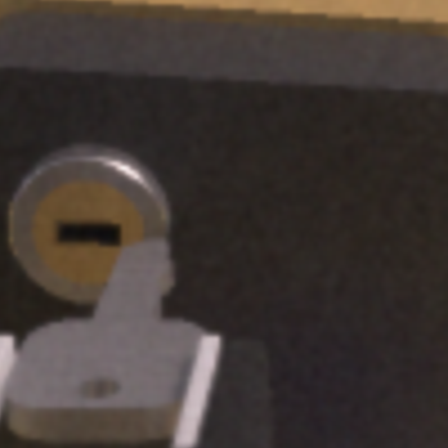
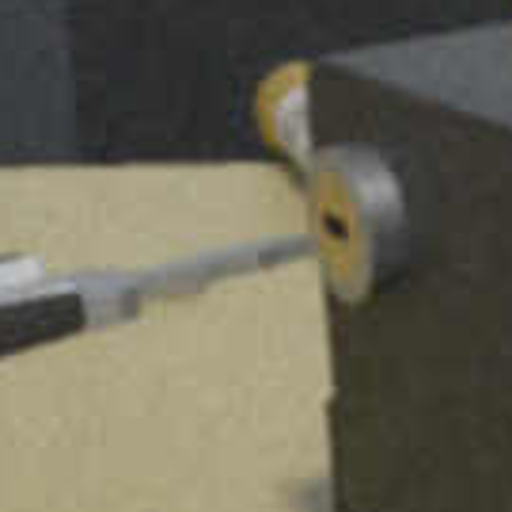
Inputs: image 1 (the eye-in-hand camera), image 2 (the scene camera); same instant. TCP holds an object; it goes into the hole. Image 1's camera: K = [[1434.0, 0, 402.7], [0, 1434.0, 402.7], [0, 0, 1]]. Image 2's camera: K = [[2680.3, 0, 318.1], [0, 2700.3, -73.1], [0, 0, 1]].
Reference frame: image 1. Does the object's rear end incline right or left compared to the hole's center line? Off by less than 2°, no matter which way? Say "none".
left
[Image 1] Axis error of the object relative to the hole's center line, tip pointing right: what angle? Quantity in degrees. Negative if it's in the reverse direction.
5
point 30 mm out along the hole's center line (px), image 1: (60, 333)
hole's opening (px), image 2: (335, 226)
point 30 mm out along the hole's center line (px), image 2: (101, 275)
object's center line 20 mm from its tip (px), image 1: (129, 326)
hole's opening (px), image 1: (88, 233)
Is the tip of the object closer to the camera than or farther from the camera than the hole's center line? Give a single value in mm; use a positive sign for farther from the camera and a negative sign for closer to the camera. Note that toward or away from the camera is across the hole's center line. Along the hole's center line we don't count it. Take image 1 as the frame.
-2.7
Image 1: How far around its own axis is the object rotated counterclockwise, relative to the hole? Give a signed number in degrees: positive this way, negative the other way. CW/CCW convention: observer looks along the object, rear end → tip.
5
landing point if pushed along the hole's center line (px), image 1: (161, 228)
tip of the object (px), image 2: (309, 244)
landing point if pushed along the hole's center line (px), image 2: (364, 233)
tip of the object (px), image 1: (158, 248)
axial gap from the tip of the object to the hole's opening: 7.1 mm
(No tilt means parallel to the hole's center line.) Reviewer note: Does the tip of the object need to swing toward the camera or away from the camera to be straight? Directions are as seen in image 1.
The tip needs to swing 5° away from the camera.
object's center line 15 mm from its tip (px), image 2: (187, 274)
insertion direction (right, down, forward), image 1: [-0.10, -0.44, 0.89]
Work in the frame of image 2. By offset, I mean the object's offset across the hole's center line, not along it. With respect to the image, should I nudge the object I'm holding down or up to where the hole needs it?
up
